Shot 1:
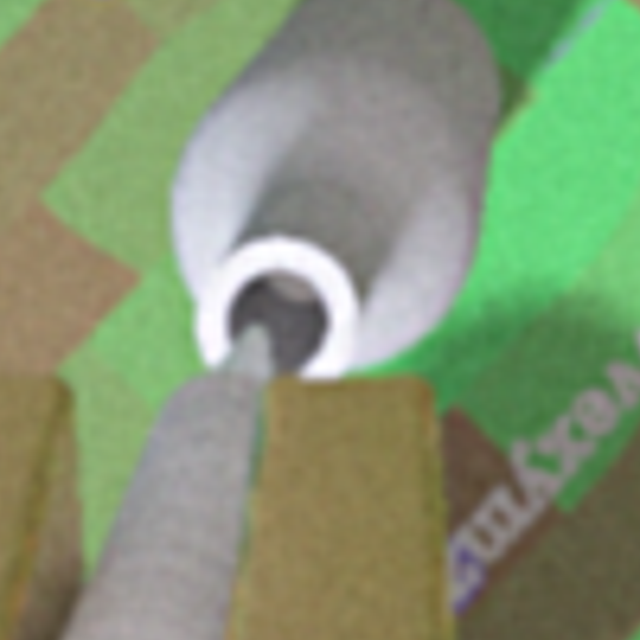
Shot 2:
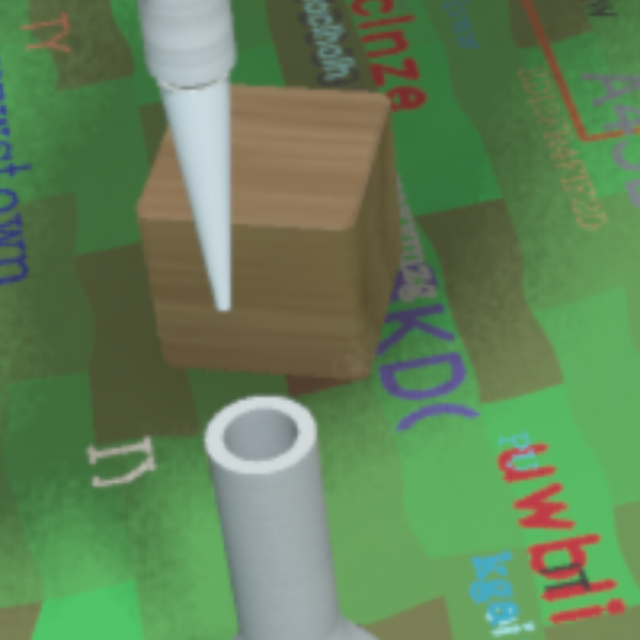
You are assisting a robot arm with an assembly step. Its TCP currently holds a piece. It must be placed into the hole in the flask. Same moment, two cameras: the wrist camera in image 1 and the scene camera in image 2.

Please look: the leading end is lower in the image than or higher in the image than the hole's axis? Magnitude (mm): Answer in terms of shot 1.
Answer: higher, 2.1 mm
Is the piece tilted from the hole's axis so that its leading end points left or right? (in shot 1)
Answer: left
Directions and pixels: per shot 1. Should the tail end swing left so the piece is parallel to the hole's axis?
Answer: yes
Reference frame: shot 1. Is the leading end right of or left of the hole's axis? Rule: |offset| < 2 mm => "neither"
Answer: neither
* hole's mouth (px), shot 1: (277,322)
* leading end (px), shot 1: (256,335)
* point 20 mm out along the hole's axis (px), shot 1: (244,397)
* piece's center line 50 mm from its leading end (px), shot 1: (173,595)
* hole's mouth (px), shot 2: (260,434)
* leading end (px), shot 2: (223,306)
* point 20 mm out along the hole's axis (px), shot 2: (234,262)
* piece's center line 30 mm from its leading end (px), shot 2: (183,2)
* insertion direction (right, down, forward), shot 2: [0.06, 0.68, 0.73]
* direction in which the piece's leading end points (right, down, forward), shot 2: [0.04, 0.70, 0.71]
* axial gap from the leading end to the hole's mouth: 14.1 mm
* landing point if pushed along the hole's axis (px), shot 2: (242,425)
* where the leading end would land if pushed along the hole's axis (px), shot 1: (279,287)
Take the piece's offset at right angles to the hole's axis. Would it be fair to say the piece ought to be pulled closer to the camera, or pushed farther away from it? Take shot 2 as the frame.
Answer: pulled
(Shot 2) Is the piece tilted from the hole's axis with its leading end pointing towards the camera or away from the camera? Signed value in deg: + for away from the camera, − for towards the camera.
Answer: -1
